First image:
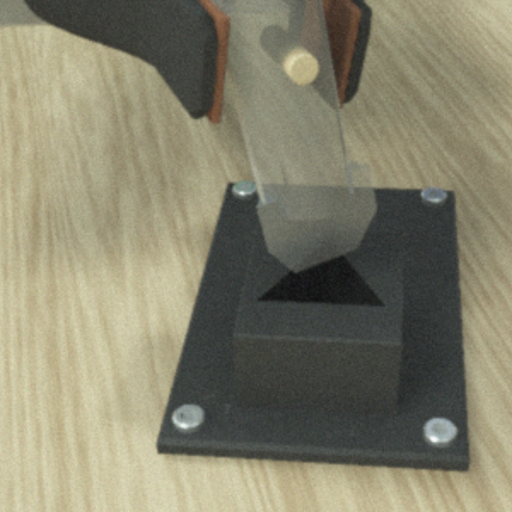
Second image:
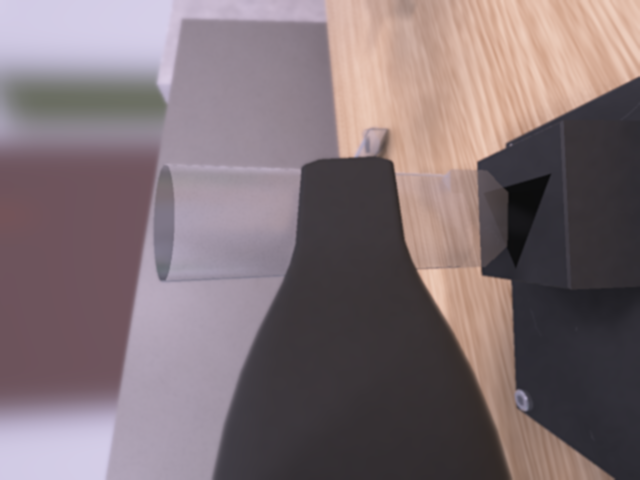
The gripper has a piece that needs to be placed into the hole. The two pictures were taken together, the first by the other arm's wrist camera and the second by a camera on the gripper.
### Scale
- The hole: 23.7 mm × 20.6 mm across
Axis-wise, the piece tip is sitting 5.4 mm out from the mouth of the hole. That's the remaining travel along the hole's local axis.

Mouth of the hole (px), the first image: (323, 280)
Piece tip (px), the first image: (318, 251)
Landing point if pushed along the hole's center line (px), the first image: (318, 274)

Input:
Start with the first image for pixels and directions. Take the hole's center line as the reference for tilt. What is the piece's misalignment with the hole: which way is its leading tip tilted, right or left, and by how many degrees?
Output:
Right, 10 degrees

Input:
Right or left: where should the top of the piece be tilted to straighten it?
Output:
right
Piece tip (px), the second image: (495, 219)
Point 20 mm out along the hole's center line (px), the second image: (433, 214)
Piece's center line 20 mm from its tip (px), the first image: (297, 155)

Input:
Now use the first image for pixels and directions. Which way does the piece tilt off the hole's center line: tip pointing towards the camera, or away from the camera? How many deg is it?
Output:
1 deg towards

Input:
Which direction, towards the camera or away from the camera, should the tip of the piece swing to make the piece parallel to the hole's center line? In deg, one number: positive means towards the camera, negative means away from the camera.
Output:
-1

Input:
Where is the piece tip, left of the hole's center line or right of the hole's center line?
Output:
Left

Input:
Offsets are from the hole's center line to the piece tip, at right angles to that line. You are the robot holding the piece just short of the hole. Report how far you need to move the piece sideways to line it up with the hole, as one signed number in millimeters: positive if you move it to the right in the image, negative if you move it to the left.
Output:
+0.9 mm

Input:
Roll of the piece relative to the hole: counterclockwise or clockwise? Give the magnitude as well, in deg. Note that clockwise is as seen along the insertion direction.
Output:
26 deg counterclockwise

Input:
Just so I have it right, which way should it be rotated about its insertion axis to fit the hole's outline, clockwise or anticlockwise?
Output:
Clockwise
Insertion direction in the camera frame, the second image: [1.00, -0.03, 0.08]
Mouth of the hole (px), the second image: (513, 212)

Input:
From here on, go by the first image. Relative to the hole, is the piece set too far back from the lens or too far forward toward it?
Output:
Too far back from the lens, 1.7 mm.

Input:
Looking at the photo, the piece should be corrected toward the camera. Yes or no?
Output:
Yes
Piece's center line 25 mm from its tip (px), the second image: (400, 219)
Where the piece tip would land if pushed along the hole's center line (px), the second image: (516, 218)
